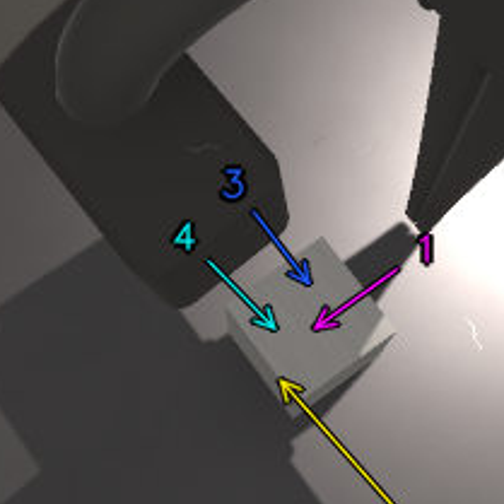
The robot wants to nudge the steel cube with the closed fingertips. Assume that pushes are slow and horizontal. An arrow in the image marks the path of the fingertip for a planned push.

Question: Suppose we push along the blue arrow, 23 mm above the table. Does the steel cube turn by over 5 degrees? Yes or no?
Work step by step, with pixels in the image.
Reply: The push goes from (253, 211) to (308, 282).
In the image, it goes mostly down.
The center of mass is at (306, 331).
The push's line passes right of the center of mass.
Pushing down, right of the center of mass, turns it clockwise.
Answer: Yes
